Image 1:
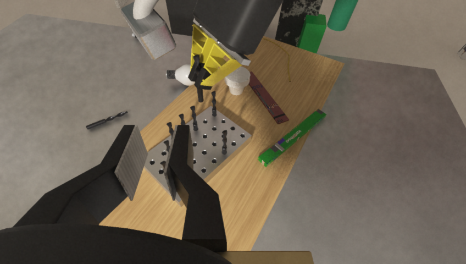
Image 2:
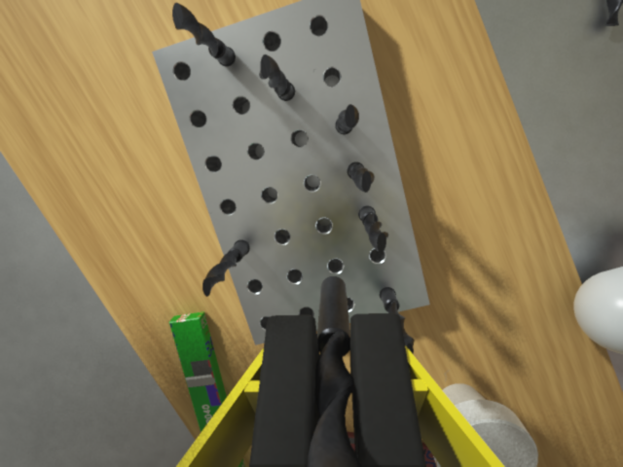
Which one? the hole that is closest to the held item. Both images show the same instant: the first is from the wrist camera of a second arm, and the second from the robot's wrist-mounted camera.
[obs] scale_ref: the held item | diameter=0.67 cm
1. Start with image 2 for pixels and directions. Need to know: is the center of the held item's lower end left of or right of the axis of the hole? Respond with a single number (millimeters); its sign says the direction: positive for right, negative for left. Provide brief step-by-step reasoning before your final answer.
Leading end at [333, 286], hole at [324, 225]
Gap along the axis ≈ 69.9 mm
Pushed straight in, it lands at [332, 228]
Its miss has a component of 8.6 px right
Scale that way ≈ 2.21 px/mm
Offset = 8.6 / 2.21 = 3.9 mm
=> +3.9
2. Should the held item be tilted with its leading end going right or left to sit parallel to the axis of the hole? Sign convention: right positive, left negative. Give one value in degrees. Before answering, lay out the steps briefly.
Leading end at [333, 286]
50 mm back along its center line: [334, 427]
If it were straight, that would be at [334, 427]
The difference has a component of 0.0 px left
At about 7.5 px/mm, that's 0.0 / 7.5 = 0.0 mm
Its tail end leans asin(0.0 / 50) = 0° that way
=> 0
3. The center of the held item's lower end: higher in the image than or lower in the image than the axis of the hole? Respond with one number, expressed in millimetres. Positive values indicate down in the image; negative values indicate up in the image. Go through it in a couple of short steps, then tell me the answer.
Leading end at [333, 286], hole at [324, 225]
Gap along the axis ≈ 69.9 mm
Pushed straight in, it lands at [332, 228]
Its miss has a component of 3.0 px down in the image
Scale that way ≈ 2.15 px/mm
Offset = 3.0 / 2.15 = 1.4 mm
=> +1.4
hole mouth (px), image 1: [204, 136]
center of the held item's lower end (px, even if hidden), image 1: [201, 100]
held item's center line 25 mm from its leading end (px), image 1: [199, 85]
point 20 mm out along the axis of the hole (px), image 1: [204, 128]
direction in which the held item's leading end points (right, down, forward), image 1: [-0.02, 0.60, 0.80]
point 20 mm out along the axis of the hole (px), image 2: [323, 236]
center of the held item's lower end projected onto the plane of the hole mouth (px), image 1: [204, 134]
